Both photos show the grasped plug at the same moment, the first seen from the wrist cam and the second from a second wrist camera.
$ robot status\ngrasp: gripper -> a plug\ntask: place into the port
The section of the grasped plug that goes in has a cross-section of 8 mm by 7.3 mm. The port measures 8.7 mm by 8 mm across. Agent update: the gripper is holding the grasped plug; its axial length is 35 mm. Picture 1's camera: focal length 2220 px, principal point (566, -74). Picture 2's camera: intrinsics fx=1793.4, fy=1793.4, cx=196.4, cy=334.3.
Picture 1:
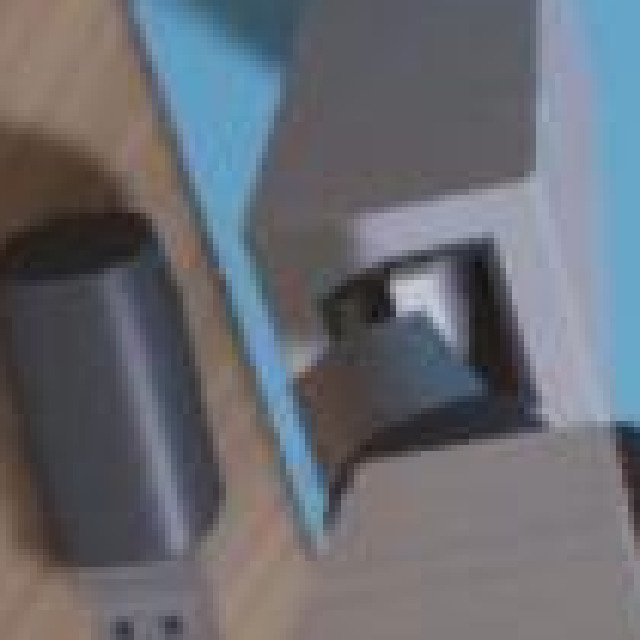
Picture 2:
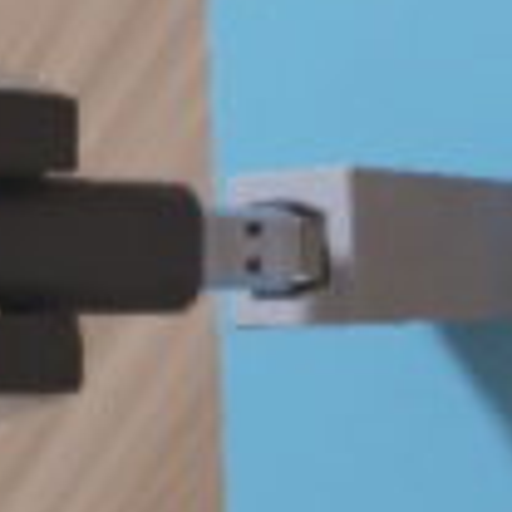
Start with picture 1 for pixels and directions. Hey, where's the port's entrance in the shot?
(427, 341)

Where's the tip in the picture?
(371, 403)

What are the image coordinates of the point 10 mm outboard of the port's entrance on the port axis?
(414, 454)

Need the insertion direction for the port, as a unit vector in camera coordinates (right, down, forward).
[0.00, -0.34, 0.94]

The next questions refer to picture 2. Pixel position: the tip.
(282, 249)

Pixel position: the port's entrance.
(289, 249)

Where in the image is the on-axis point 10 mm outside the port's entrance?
(231, 248)

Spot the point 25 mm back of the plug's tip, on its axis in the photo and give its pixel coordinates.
(54, 246)

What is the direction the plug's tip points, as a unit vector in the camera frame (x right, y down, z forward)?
[0.85, -0.02, 0.52]

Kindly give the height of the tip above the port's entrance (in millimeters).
5.0 mm

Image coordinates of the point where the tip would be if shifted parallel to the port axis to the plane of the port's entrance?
(309, 249)

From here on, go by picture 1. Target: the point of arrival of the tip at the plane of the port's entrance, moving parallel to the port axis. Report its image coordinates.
(379, 349)

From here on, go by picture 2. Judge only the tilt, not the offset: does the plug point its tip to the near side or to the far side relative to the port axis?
Near side

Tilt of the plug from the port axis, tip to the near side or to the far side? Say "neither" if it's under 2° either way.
Near side

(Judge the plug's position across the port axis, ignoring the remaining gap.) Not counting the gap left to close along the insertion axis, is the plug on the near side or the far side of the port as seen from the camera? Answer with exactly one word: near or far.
near

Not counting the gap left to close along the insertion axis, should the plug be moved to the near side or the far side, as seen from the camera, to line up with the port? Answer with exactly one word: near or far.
far

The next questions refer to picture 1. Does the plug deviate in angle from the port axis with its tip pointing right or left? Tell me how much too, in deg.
Left, 21°

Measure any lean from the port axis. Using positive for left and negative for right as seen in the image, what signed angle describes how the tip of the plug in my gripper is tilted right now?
21°
